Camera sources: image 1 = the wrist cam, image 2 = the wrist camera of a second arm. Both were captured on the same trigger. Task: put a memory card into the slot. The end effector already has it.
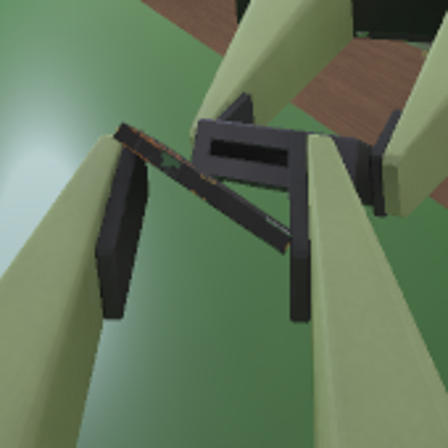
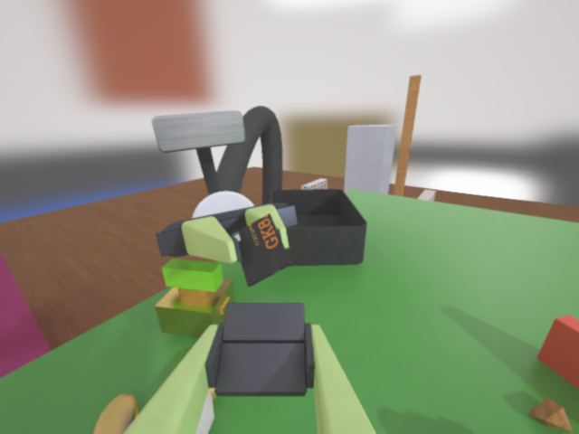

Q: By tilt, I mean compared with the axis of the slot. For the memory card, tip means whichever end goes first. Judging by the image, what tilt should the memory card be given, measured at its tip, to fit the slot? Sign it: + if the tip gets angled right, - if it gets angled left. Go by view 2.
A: -21°
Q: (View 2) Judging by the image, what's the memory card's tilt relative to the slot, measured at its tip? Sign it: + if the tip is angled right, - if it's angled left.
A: 21°
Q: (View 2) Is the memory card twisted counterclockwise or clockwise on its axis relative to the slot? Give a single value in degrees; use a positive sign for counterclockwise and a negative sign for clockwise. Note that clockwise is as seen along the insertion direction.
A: -22
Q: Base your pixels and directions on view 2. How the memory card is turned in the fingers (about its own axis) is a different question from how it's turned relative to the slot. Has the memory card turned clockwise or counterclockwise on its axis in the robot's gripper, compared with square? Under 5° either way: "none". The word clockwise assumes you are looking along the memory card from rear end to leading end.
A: clockwise
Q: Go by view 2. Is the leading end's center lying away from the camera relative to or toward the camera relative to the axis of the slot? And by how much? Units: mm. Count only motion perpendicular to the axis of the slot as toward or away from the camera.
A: 7 mm away
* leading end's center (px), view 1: (221, 191)
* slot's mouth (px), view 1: (269, 156)
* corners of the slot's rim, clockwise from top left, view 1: (211, 140), (335, 158), (333, 173), (208, 154)
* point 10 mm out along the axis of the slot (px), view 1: (247, 149)
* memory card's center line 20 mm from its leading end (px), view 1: (209, 188)
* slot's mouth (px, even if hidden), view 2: (266, 306)
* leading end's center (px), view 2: (269, 275)
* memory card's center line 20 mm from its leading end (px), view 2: (257, 242)
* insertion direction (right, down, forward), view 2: [0.00, 0.81, -0.58]
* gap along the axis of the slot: 17 mm
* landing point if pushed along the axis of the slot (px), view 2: (268, 310)
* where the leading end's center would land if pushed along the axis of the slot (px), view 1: (262, 199)
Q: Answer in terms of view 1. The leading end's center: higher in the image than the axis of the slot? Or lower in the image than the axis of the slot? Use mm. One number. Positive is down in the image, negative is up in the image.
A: 7
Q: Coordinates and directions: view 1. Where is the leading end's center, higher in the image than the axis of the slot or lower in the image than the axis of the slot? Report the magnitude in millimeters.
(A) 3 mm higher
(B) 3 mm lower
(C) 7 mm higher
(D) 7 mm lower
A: D
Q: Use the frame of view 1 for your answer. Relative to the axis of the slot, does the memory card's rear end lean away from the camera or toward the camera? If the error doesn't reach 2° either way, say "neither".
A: toward
